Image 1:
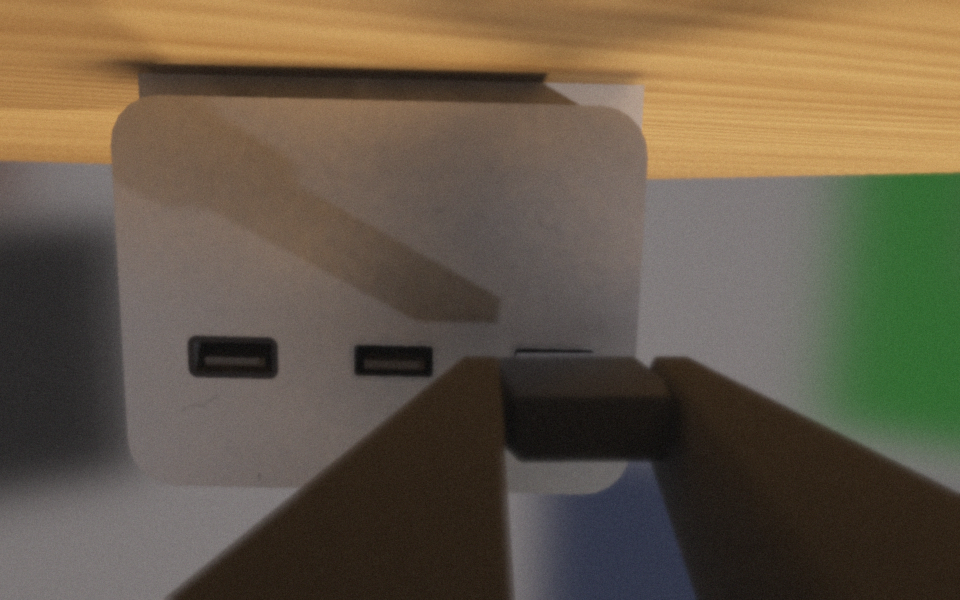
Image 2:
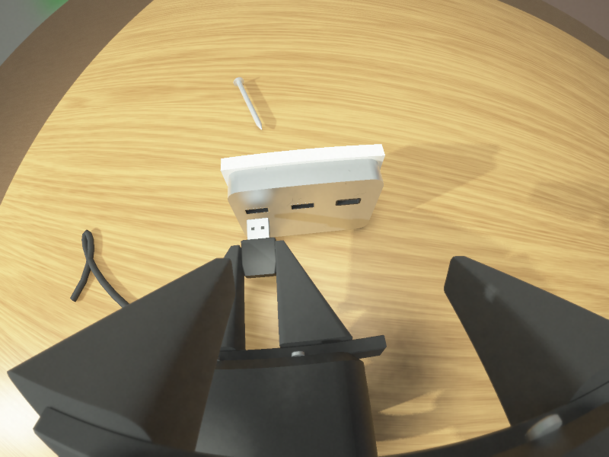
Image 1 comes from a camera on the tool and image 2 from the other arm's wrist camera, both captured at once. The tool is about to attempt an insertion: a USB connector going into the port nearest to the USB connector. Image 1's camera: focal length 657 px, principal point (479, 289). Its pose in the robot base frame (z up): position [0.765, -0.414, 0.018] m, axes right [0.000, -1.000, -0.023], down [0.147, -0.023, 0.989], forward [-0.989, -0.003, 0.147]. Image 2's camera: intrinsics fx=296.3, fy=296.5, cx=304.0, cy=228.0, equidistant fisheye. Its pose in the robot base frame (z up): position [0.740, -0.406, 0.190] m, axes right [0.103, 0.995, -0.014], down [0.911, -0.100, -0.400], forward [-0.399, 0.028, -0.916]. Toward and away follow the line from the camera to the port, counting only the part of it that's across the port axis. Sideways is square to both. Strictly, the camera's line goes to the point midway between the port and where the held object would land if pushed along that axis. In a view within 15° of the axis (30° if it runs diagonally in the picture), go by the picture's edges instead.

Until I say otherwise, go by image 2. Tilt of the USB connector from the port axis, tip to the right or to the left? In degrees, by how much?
0°
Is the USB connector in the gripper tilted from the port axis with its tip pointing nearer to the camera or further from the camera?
nearer
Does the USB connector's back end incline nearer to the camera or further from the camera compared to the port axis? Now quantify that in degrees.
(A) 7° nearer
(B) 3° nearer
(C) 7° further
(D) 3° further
D
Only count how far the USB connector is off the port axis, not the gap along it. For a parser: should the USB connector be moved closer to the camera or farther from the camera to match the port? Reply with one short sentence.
It should be moved closer to the camera.
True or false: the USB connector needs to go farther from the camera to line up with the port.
False
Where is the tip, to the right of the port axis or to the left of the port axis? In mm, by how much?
0 mm
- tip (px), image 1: (555, 367)
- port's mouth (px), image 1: (553, 364)
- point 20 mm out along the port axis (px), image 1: (571, 404)
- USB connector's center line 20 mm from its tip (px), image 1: (576, 401)
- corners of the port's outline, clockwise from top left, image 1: (514, 348), (594, 349), (592, 380), (513, 379)
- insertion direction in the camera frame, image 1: [0.00, -0.15, 0.99]
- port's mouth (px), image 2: (256, 210)
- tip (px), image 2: (258, 220)
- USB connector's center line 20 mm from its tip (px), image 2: (259, 255)
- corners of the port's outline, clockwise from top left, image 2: (244, 209), (267, 207), (268, 211), (246, 214)
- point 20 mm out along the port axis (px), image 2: (258, 244)
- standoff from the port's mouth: 5 mm
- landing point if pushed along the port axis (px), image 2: (257, 211)
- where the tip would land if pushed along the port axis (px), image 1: (551, 358)
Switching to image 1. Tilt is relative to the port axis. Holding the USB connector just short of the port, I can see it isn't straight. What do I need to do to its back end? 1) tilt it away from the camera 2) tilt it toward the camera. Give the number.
1
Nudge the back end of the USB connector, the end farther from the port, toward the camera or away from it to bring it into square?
Away from it
